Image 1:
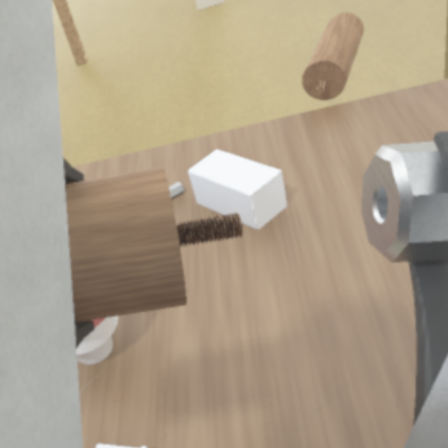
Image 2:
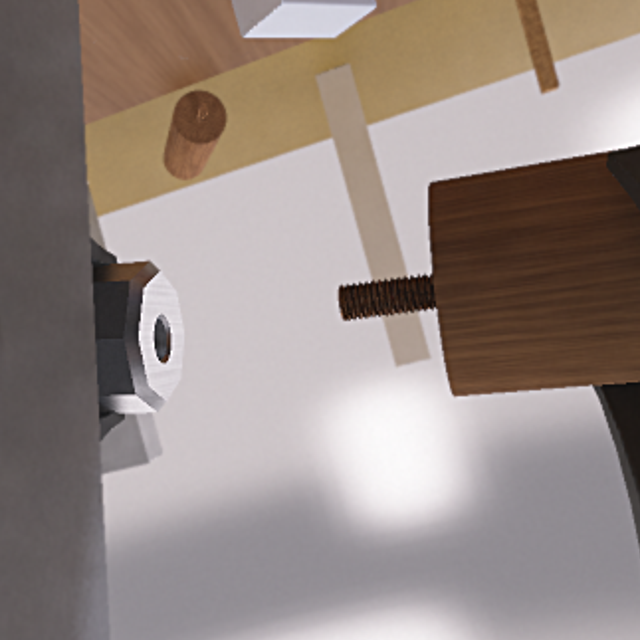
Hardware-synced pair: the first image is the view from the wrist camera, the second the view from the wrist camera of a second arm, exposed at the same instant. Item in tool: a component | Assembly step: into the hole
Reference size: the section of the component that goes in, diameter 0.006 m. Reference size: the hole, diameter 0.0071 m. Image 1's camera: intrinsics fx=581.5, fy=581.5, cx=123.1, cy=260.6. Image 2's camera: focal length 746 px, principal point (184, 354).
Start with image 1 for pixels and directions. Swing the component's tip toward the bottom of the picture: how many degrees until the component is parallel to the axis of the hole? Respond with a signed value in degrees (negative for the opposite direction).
+5.8
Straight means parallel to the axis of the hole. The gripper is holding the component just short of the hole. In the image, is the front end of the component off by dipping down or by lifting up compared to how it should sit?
up
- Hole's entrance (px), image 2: (162, 339)
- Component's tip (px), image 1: (240, 224)
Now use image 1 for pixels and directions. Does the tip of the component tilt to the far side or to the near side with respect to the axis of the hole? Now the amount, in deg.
0.9° to the far side
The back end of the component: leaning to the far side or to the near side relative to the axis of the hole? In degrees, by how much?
0.9° to the near side
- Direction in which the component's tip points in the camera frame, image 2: [-0.91, 0.10, 0.40]
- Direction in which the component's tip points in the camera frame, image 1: [0.98, -0.17, -0.04]
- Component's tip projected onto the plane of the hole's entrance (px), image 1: (373, 215)
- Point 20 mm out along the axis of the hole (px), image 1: (286, 210)
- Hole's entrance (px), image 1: (380, 203)
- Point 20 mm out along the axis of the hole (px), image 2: (281, 333)
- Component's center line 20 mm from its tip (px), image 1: (152, 239)
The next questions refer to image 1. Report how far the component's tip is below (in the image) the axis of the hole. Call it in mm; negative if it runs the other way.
+2.5
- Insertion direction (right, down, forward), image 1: [1.00, -0.07, -0.05]
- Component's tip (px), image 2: (342, 303)
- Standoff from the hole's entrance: 29.5 mm
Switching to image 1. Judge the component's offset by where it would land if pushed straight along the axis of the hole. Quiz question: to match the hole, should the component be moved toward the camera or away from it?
Toward it
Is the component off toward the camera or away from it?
away
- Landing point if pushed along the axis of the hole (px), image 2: (164, 313)
